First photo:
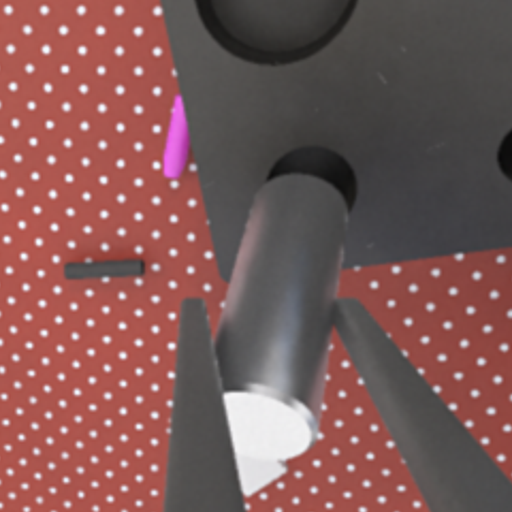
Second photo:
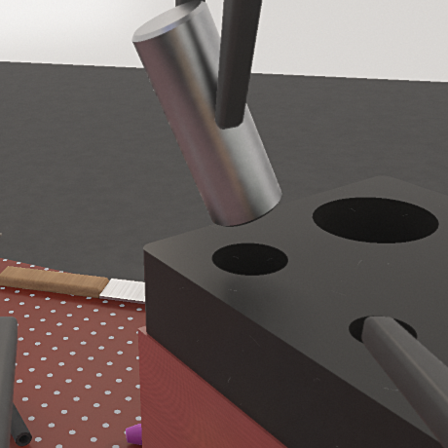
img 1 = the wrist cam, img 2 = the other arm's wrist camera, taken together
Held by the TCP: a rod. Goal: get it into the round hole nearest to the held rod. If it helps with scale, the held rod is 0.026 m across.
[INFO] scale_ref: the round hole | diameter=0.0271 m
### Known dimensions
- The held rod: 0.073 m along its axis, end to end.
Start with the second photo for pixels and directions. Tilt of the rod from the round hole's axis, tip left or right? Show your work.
Tip at [247, 208]
50 mm back along its center line: [194, 83]
If it were straight, that would be at [252, 67]
The difference has a component of 57.0 px left
At about 3.1 px/mm, that's 57.0 / 3.1 = 18.4 mm
Its tail end leans asin(18.4 / 50) = 22° that way, so its tip points right
Final answer: Right
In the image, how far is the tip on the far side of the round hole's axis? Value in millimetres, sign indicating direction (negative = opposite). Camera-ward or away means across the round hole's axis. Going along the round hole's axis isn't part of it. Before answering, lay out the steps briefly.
The second photo: tip at [247, 208], round hole at [249, 258]
The first photo: tip at [300, 209], round hole at [310, 190]
Let g be the gap along the axis, d the offset away from the second photo's camera, and s the offset to the right in the second photo
s ≈ -1.5 mm
In the second photo it looks 17.9 mm out along the axis: 0.9 g + 0.44 d = 17.9
In the first photo it looks -3.0 mm across the axis (right is positive): -0.85 d + 0.53 s = -3.0
Solving: g = 18.6 mm, d = 2.6 mm
Final answer: 2.6
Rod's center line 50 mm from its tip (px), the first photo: [271, 343]
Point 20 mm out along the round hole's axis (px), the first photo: [311, 210]
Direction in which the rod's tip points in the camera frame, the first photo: [0.29, -0.66, 0.69]
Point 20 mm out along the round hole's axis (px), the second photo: [251, 207]
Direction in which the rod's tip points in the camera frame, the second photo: [0.45, 0.80, 0.38]
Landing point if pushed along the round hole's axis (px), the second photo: [245, 255]
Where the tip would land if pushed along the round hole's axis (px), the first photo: [300, 190]
